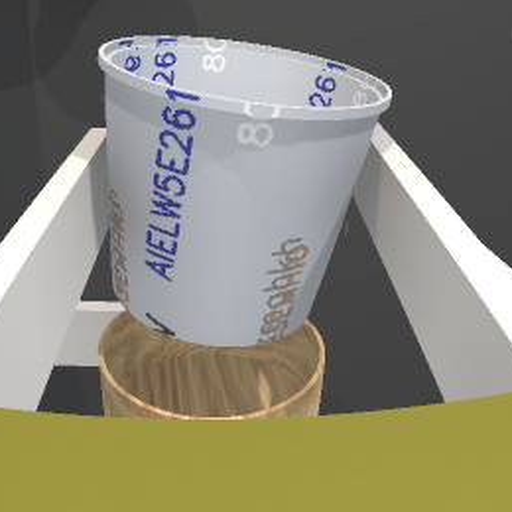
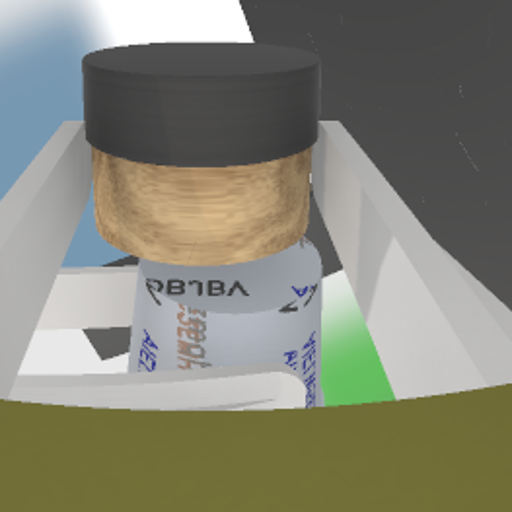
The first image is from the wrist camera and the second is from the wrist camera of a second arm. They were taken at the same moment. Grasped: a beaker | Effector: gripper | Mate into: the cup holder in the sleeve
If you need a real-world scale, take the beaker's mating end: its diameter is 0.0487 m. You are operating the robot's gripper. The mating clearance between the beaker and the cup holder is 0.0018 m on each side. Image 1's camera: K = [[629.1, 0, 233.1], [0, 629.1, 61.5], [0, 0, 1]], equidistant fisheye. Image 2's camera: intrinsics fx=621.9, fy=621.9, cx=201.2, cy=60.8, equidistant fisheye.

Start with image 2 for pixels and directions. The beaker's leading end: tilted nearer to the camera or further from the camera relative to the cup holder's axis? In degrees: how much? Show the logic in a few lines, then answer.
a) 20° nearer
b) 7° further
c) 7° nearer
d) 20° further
Leading end at x=230, y=258
30 mm back along its center line: x=226, y=341
If it were straight, that would be at x=228, y=348
The difference has a component of 6.6 px further from the camera
At about 1.92 px/mm, that's 6.6 / 1.92 = 3.4 mm
Its back end leans asin(3.4 / 30) = 7° that way, so its leading end points nearer to the camera
Answer: c
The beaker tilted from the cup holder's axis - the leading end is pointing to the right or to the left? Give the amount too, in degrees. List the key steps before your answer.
Leading end at x=230, y=258
30 mm back along its center line: x=226, y=341
If it were straight, that would be at x=228, y=348
The difference has a component of 2.7 px to the left
At about 3.47 px/mm, that's 2.7 / 3.47 = 0.8 mm
Its back end leans asin(0.8 / 30) = 2° that way, so its leading end points to the right
Answer: Right, 2°
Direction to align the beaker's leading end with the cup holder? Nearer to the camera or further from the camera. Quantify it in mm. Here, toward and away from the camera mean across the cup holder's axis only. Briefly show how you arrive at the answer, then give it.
Image 2: leading end at x=230, y=258, cup holder at x=201, y=217
Image 1: leading end at x=212, y=287, cup holder at x=211, y=346
Let g be the gap along the axis, d the offset away from image 2's camera, and s the offset to the right in image 2
s ≈ 7.7 mm
In image 2 it looks 11.0 mm out along the axis: 0.92 g - 0.39 d + 0.01 s = 11.0
In image 1 it looks 0.1 mm across the axis (right is positive): 0.99 d - 0.16 s = 0.1
Solving: g = 12.4 mm, d = 1.3 mm
Answer: Nearer, 1.3 mm
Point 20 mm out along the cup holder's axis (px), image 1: x=212, y=276
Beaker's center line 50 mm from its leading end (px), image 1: x=242, y=90
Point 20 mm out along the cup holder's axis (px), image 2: x=201, y=284
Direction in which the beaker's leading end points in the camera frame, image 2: [0.02, -0.96, -0.26]
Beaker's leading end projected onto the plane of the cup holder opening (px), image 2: x=231, y=215
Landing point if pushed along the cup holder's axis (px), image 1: x=212, y=328
